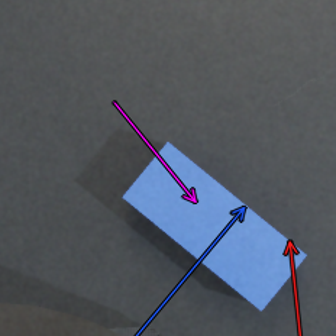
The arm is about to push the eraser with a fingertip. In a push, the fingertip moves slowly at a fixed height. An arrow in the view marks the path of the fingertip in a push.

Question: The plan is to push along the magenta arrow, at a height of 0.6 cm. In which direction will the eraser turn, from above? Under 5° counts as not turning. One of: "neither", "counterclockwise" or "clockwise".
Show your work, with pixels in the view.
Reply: The push goes from [114, 102] to [195, 201].
In the view, it goes mostly down.
The center of mass is at [215, 226].
The push's line passes through the center of mass.
Pushing down, through the center of mass, slides it with almost no turn.
Answer: neither
